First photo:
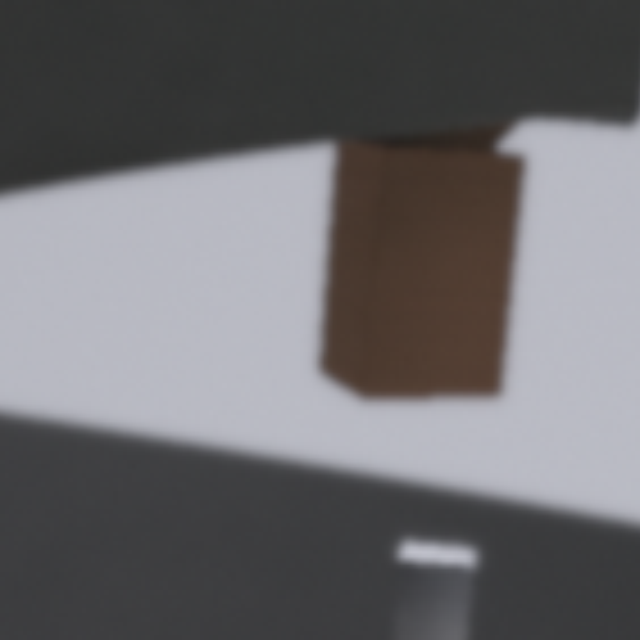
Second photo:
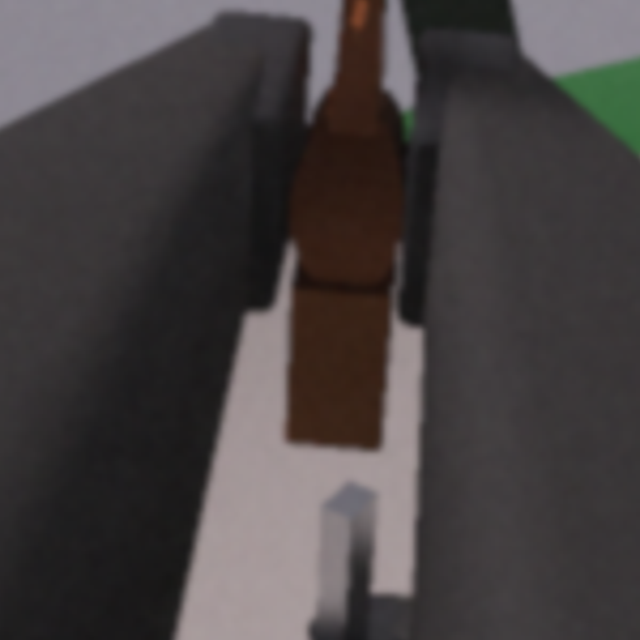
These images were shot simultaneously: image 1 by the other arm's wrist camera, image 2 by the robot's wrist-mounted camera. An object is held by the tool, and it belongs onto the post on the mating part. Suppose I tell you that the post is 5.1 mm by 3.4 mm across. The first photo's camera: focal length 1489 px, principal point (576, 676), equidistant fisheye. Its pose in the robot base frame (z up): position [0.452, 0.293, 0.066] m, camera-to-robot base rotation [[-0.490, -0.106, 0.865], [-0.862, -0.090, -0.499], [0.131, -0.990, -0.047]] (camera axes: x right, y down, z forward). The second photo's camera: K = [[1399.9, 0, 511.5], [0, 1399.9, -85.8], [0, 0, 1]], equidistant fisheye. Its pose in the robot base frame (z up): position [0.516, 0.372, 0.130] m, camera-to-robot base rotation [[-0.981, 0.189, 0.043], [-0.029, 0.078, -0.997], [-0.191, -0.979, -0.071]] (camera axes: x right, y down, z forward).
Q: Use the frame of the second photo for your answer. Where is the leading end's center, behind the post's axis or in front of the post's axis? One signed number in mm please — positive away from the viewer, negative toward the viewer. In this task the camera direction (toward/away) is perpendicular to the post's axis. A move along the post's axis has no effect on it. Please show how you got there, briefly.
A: The second photo: leading end at (337, 416), post at (350, 499)
The first photo: leading end at (408, 386), post at (437, 554)
Let g be the gap along the axis, d the offset away from the second photo's camera, and s the offset to the right in the second photo
s ≈ -1.7 mm
In the second photo it looks 7.6 mm out along the axis: 0.77 g + 0.64 d + 0.01 s = 7.6
In the first photo it looks -2.9 mm across the axis (right is positive): 0.88 d + 0.48 s = -2.9
Solving: g = 11.9 mm, d = -2.4 mm
Answer: -2.4
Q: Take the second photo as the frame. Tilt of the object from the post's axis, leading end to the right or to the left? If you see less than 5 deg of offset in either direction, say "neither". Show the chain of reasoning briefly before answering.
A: Leading end at (337, 416)
30 mm back along its center line: (356, 120)
If it were straight, that would be at (356, 120)
The difference has a component of 0.0 px to the left
At about 12.22 px/mm, that's 0.0 / 12.22 = 0.0 mm
Its tail end leans asin(0.0 / 30) = 0° that way
Answer: neither
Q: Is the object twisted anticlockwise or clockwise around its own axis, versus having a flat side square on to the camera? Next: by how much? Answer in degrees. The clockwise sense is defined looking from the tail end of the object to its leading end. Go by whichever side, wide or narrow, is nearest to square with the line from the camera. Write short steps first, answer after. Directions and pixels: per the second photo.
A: Across its leading end, its midline runs from (289, 412) to (384, 420)
Square to the camera, that would run from (289, 413) to (384, 419)
So it's rolled about 2° clockwise
Answer: Clockwise, 2 deg
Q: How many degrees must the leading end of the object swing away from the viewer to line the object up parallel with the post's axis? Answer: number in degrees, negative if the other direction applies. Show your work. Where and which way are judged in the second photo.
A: If it were straight, the object would be seen about 54° from end-on
It's seen about 54° from end-on
Its tail end leans 54 - 54 = 0°
Answer: 0
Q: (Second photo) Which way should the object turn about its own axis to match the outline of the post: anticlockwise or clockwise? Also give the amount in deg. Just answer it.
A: Clockwise, 29 deg
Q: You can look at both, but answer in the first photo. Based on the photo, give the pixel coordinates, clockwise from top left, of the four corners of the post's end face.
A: (404, 543), (475, 549), (472, 565), (399, 558)
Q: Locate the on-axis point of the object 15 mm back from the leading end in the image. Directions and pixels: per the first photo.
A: (427, 168)
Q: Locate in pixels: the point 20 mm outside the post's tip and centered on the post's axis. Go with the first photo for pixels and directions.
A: (462, 273)
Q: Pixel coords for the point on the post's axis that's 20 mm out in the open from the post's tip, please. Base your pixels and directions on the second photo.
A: (361, 330)
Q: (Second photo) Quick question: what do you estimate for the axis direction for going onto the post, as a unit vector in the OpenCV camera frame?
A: [-0.11, 0.96, 0.26]
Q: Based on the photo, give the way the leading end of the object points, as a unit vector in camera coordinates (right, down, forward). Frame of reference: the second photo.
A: [-0.11, 0.96, 0.26]
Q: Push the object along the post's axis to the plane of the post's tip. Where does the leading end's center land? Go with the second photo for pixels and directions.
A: (331, 514)
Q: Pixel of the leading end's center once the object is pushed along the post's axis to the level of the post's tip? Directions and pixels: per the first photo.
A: (396, 549)
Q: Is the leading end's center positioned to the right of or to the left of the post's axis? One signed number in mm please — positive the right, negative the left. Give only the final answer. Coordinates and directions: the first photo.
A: -2.9
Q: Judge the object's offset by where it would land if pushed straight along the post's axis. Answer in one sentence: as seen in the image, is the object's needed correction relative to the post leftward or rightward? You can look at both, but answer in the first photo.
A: Its needed correction is rightward.
